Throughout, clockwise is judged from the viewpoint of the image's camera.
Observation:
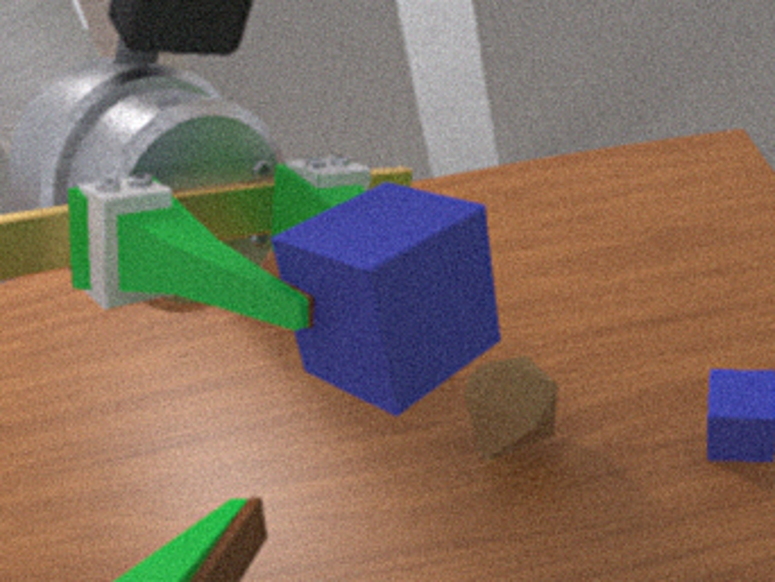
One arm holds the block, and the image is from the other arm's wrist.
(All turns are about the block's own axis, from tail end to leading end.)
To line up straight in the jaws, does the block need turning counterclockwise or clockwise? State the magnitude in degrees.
Clockwise, 15°
